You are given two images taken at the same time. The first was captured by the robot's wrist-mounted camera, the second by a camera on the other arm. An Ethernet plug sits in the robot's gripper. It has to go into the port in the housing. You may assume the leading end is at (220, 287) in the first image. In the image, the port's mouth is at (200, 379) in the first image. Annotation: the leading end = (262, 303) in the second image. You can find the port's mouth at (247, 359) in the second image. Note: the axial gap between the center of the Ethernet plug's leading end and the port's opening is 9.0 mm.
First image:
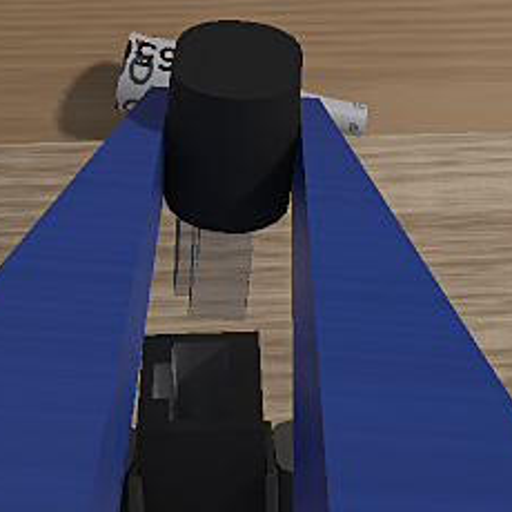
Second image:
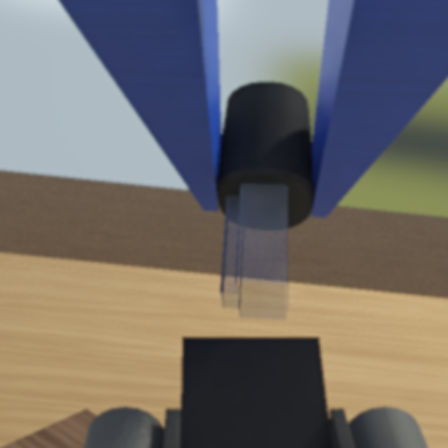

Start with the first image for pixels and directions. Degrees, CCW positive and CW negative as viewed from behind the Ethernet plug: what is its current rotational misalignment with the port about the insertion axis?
-5.5°
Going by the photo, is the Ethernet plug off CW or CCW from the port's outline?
It's off 5.5° CW.
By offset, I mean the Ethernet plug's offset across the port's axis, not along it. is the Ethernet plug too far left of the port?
no
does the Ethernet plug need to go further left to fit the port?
yes
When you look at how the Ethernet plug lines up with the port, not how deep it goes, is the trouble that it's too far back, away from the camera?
Yes
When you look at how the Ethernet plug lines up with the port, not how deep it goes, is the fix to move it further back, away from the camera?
No
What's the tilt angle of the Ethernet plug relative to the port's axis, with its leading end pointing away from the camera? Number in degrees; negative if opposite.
-0.2
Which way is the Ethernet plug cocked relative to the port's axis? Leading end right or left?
Left
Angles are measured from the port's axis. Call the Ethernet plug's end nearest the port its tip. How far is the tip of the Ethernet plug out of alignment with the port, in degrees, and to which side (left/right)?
5.2 degrees, left
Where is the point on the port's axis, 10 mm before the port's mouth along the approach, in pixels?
(196, 318)
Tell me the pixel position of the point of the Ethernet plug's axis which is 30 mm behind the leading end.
(236, 73)
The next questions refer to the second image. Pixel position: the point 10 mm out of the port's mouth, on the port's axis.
(243, 276)
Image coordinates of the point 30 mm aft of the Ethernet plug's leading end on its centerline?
(267, 123)
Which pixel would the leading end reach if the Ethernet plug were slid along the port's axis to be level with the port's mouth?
(266, 375)
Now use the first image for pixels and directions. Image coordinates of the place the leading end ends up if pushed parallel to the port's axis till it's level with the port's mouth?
(223, 340)
